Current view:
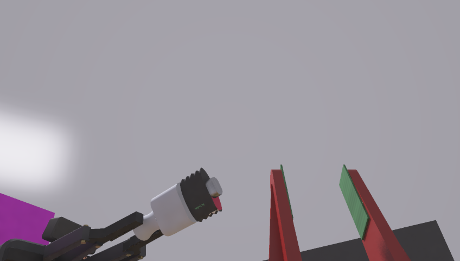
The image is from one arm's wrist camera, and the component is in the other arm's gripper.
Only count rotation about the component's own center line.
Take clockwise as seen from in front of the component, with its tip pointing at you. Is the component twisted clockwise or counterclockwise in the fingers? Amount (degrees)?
counterclockwise, 30.5 deg
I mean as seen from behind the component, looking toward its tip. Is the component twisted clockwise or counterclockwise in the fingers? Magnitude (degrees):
clockwise, 30.5 deg
